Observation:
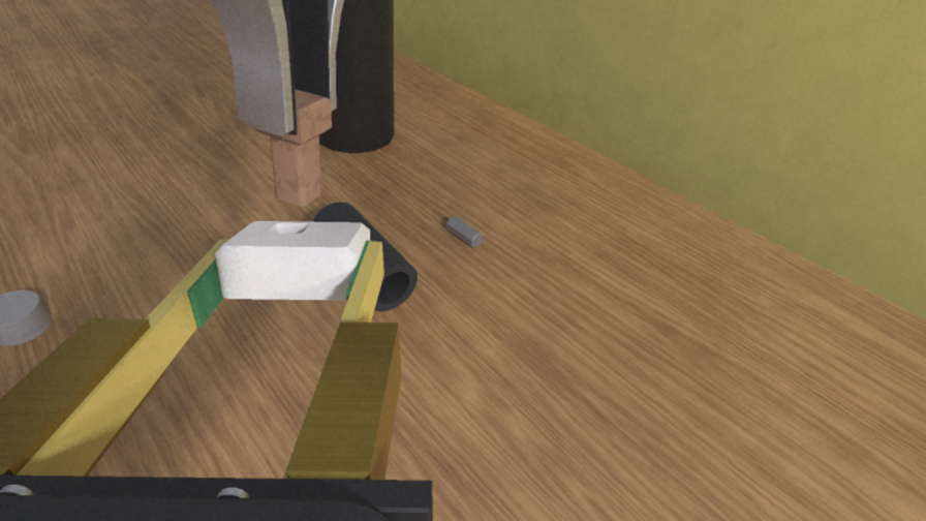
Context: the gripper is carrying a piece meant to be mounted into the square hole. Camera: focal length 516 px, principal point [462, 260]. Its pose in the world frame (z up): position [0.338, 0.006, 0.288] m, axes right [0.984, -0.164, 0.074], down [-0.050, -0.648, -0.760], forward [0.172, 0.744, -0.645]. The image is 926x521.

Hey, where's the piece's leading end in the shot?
[298, 196]
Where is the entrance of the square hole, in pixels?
[288, 228]
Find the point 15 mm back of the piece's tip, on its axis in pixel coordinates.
[295, 151]
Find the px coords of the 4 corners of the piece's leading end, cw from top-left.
[273, 198], [294, 184], [323, 193], [303, 208]
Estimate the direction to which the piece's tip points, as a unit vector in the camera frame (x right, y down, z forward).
[-0.12, 0.81, 0.57]
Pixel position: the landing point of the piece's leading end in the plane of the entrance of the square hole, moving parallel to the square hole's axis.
[302, 230]
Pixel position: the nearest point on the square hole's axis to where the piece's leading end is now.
[285, 193]
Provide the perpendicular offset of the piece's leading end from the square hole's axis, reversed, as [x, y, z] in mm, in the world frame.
[-4.6, 3.4, -1.2]
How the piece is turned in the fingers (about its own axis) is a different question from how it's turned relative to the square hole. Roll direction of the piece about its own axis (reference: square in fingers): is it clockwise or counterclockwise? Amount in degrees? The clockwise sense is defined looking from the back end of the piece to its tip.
0°
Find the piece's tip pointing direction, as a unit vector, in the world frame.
[-0.07, -0.08, -0.99]
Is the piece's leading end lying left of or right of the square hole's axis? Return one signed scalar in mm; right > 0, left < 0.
4
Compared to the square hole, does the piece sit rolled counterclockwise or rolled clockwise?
Clockwise
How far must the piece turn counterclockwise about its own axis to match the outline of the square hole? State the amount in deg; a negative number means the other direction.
20
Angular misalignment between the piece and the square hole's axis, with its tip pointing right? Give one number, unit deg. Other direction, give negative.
-2
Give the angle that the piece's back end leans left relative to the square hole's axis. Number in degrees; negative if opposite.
-2
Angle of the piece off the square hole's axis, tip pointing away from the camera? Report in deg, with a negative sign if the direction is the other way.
15
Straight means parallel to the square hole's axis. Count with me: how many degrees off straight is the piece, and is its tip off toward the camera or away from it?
15 degrees, away from the camera.
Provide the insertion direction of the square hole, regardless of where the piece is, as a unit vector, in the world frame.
[0.00, -0.34, -0.94]
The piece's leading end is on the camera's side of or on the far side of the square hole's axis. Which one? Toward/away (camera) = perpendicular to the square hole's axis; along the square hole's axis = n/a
Camera's side
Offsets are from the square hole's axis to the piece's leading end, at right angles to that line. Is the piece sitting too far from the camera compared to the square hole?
No
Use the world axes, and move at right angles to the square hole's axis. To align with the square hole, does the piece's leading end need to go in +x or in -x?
-x
